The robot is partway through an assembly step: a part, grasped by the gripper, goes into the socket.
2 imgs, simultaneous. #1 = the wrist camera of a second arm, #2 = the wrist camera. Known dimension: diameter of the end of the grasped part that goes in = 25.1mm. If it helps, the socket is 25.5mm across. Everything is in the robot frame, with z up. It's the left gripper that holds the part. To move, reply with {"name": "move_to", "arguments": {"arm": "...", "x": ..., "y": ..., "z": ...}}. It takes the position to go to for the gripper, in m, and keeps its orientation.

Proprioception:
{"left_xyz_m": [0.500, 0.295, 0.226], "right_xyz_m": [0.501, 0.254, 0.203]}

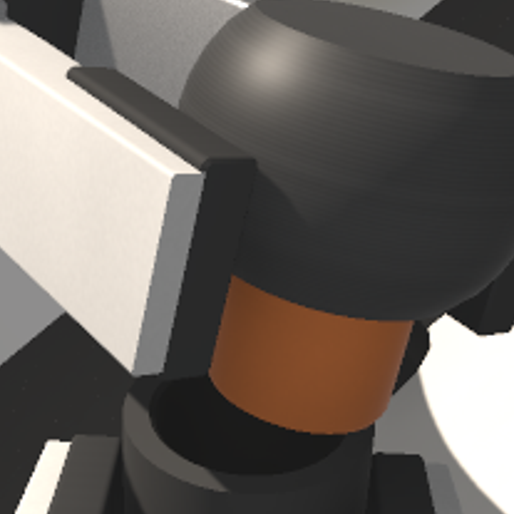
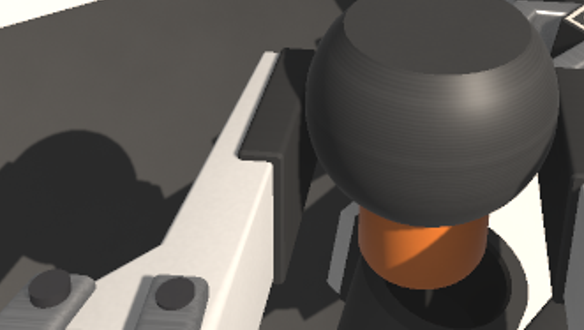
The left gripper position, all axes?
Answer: [0.500, 0.295, 0.226]
